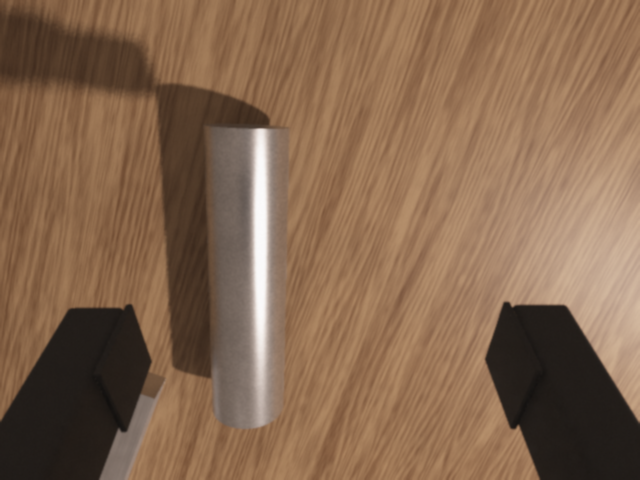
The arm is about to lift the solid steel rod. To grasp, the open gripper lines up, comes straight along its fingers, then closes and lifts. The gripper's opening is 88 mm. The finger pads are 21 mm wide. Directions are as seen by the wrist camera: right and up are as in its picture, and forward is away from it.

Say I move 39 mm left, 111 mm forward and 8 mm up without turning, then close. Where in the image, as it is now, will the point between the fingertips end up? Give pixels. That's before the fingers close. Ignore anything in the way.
(240, 270)

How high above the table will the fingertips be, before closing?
34 mm

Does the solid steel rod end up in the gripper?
No.
